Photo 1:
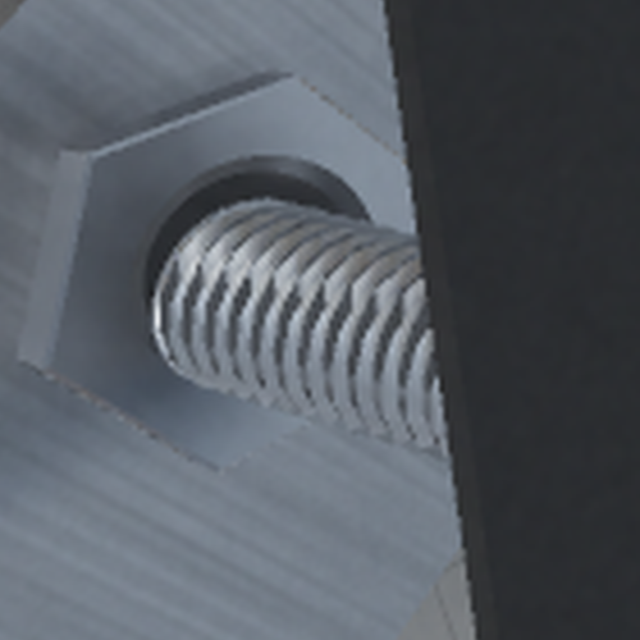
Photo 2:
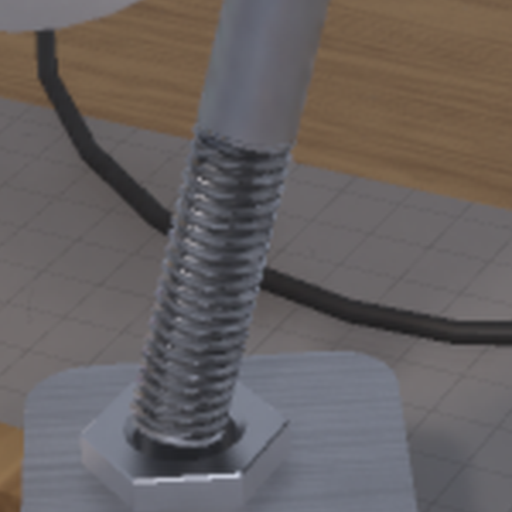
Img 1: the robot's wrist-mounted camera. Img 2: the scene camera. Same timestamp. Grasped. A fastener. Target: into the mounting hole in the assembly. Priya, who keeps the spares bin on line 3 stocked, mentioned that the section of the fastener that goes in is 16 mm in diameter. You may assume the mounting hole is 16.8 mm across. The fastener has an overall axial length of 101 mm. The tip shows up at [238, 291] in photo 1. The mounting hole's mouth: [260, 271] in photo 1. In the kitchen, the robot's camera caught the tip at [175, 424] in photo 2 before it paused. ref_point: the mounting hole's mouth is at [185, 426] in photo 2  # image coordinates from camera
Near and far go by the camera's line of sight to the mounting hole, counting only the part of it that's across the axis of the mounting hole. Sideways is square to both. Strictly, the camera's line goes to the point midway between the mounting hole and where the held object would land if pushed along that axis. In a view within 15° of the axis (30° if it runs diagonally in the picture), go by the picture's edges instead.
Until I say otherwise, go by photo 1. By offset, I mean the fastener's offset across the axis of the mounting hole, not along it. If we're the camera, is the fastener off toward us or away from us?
toward us
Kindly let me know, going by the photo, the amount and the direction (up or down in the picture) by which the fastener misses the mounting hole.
Down, 2 mm
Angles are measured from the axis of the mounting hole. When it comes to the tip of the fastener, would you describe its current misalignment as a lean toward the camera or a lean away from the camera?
Toward
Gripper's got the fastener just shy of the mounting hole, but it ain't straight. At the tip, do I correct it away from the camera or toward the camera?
Away
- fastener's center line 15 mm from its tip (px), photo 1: [369, 327]
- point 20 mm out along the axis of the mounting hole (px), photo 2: [177, 320]
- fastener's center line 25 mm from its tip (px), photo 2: [209, 284]
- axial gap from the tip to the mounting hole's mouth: 2 mm
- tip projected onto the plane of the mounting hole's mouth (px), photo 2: [176, 435]
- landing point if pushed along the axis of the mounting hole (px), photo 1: [227, 287]
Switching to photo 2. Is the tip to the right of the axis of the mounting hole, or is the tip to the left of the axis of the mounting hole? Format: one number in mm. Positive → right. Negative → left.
-1
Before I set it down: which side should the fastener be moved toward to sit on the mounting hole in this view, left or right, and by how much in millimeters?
Right, 1 millimeter
